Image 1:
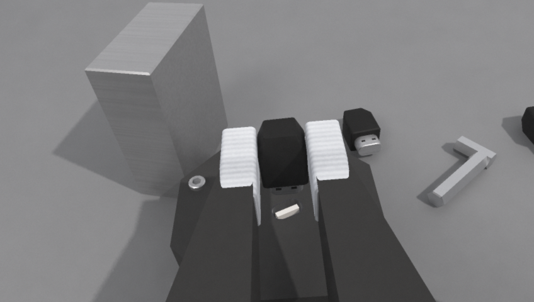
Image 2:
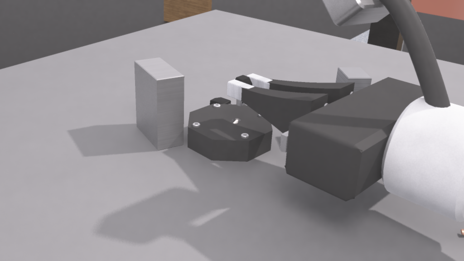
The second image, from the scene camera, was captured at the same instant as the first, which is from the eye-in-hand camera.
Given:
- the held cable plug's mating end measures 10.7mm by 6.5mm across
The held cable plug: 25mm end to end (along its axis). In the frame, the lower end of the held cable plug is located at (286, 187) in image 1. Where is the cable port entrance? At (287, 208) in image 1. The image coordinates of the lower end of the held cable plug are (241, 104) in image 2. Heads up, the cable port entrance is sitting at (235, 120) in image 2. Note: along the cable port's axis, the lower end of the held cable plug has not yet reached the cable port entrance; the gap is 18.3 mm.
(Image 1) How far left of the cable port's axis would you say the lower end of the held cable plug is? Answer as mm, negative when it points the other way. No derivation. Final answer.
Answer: -0.4
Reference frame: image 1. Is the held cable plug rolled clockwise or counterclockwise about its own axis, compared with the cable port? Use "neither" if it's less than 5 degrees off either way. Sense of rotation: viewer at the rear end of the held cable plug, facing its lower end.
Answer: Clockwise
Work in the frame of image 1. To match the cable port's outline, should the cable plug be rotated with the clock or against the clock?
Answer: against
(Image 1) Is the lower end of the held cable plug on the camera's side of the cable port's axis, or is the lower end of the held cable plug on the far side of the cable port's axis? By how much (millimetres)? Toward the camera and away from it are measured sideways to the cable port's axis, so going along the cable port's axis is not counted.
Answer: 5.5 mm to the camera's side
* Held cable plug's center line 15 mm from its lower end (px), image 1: (282, 153)
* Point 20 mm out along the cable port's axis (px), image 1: (283, 170)
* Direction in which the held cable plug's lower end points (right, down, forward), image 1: [0.11, 0.71, 0.70]
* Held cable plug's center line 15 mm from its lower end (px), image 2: (242, 88)
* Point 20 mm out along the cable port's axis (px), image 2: (236, 100)
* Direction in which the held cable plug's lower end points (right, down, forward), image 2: [-0.03, 0.89, 0.46]
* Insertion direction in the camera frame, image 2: [-0.05, 0.89, 0.45]
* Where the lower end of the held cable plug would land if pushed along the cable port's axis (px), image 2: (240, 122)
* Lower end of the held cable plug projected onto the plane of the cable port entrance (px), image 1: (289, 221)
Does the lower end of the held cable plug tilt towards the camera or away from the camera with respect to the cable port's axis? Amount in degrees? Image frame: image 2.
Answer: 1 degree away
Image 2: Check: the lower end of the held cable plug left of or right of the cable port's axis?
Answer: Right
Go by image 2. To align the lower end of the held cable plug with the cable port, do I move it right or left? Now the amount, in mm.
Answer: 4.4 mm left
